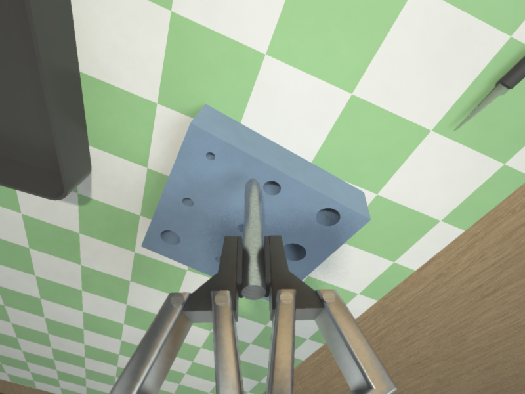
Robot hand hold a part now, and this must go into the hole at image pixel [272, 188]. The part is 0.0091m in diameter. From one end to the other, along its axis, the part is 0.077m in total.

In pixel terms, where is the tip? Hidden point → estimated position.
(252, 181)
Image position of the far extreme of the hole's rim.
(270, 195)
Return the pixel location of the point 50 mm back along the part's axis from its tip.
(253, 241)
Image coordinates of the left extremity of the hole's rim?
(263, 186)
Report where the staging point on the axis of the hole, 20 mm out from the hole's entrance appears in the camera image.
(268, 208)
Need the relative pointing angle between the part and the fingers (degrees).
20°
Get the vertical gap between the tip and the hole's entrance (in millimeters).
11.7 mm
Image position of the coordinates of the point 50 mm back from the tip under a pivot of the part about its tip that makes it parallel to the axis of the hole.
(235, 244)
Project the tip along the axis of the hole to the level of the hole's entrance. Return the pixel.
(255, 171)
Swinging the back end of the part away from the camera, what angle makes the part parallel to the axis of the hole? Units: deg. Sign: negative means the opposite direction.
4
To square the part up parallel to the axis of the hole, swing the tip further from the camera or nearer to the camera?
Nearer
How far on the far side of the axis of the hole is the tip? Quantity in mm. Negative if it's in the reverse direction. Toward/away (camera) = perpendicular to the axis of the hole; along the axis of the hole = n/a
-10.2
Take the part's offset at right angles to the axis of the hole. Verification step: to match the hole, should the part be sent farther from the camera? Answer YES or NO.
YES
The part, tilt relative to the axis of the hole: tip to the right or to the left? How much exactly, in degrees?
Left, 9°
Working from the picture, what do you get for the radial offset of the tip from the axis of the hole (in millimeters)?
16.2 mm
